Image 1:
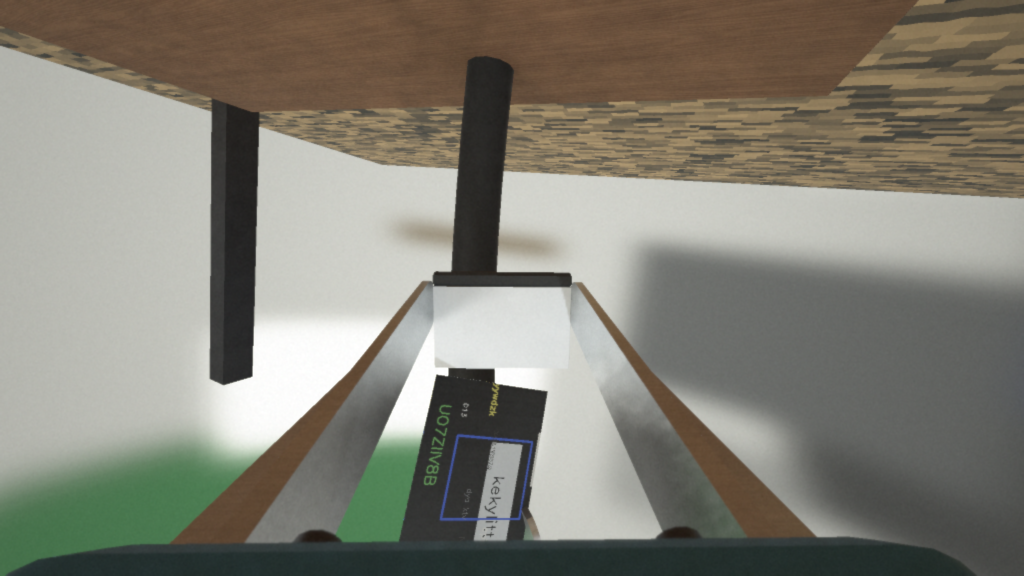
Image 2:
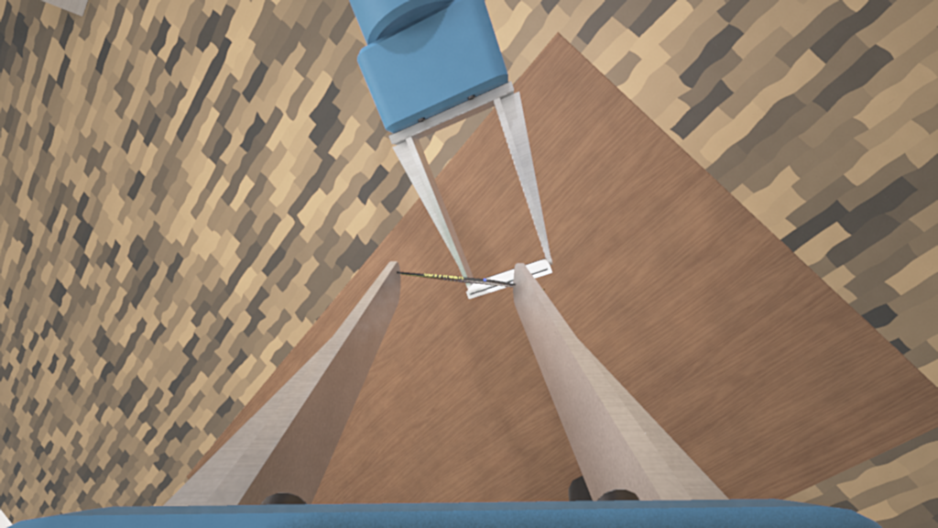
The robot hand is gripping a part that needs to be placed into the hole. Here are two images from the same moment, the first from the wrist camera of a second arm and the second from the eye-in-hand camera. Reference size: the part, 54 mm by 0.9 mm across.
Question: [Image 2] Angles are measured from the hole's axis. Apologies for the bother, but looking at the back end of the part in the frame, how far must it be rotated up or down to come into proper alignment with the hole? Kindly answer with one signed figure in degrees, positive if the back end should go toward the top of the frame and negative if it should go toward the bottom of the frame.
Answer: -13°
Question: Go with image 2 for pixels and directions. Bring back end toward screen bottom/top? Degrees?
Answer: Toward screen bottom, 13°
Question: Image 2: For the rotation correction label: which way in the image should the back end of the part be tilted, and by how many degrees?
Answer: Right, 16°
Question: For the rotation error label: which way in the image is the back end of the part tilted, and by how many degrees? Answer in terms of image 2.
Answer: Left, 16°
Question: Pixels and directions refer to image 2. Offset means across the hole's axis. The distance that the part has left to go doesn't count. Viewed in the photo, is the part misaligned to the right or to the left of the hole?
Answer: Left
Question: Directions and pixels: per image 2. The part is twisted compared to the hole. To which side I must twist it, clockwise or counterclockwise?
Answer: Counterclockwise
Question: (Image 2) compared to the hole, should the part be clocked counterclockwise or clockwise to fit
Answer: counterclockwise
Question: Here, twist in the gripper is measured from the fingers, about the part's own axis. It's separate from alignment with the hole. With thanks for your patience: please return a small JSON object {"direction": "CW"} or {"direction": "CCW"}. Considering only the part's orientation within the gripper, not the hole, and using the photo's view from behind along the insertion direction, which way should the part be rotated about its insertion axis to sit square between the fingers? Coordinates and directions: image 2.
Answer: {"direction": "CCW"}
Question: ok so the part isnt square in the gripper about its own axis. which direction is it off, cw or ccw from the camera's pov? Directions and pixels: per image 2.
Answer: cw
